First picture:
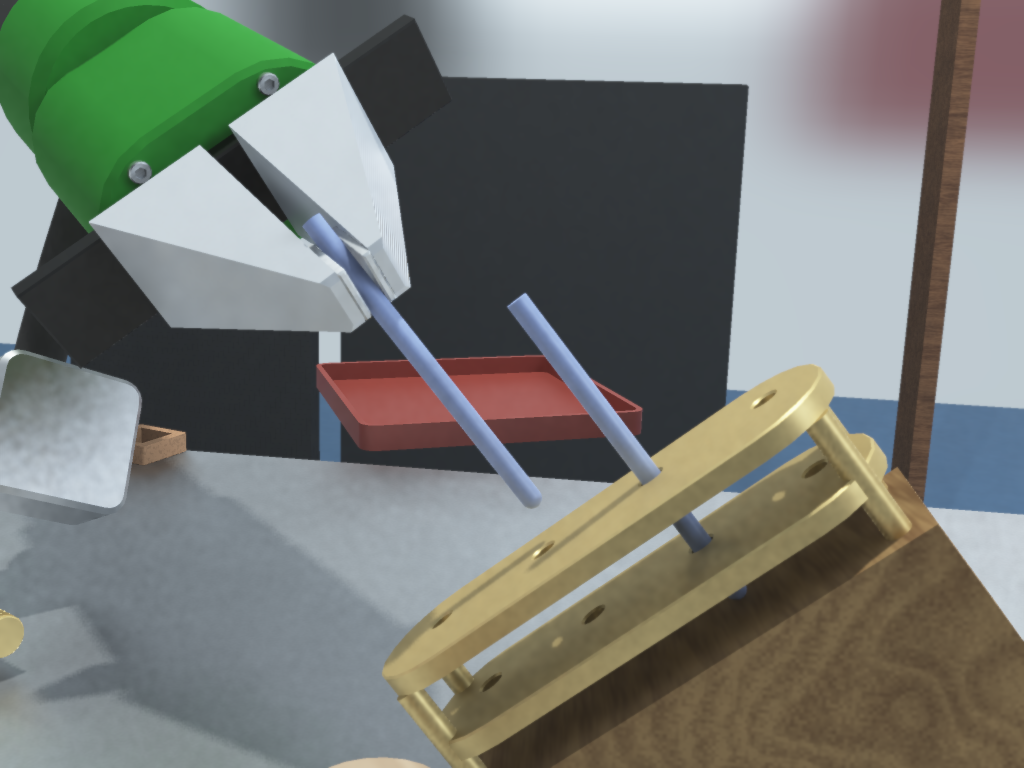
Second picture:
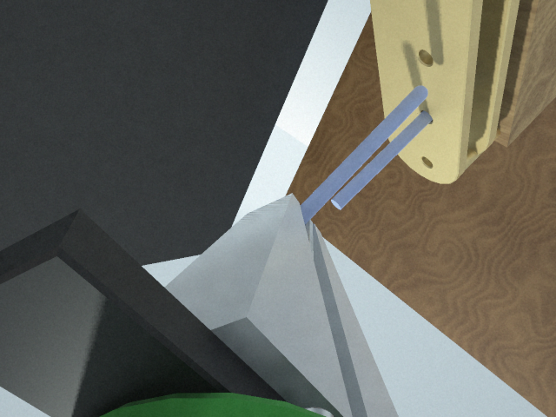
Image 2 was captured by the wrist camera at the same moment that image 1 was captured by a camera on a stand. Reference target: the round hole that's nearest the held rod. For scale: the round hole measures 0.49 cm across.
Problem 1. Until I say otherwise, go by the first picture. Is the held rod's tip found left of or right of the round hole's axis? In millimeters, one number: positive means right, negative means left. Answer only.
+4.3

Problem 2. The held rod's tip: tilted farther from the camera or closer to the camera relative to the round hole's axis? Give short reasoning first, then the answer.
If it were straight, the held rod would be seen about 79° from end-on
It's seen about 82° from end-on
Its tail end leans 82 - 79 = 3° farther from the camera, so its tip points closer to the camera
=> closer

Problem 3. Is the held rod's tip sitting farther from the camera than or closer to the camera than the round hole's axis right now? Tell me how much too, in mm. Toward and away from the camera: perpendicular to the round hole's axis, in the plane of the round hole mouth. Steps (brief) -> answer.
The first picture: tip at (537, 506), round hole at (543, 550)
The second picture: tip at (424, 88), round hole at (424, 58)
Let g be the gap along the axis, d the offset away from the first picture's camera, and s the offset to the right in the first picture
s ≈ 4.3 mm
In the first picture it looks 7.1 mm out along the axis: 0.97 g + 0.23 d = 7.1
In the second picture it looks 5.9 mm across the axis (down is positive): 0.64 d + 0.77 s = 5.9
Solving: g = 6.4 mm, d = 4.0 mm
=> 4.0 mm farther

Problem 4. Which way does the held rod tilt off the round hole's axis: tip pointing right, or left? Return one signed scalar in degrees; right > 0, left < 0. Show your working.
Tip at (537, 506)
50 mm back along its center line: (374, 300)
If it were straight, that would be at (376, 297)
The difference has a component of 2.8 px left
At about 5.32 px/mm, that's 2.8 / 5.32 = 0.5 mm
Its tail end leans asin(0.5 / 50) = 1° that way, so its tip points right
=> +1
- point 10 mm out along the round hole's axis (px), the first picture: (510, 508)
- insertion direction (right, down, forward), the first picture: [0.60, 0.79, 0.10]
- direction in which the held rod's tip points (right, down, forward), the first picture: [0.62, 0.78, 0.04]
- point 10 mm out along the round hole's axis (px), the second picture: (400, 81)
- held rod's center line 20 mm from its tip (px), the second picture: (377, 137)
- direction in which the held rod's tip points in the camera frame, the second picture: [0.68, -0.69, 0.23]
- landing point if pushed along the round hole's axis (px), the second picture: (440, 73)
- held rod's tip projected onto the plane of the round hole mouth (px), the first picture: (557, 532)
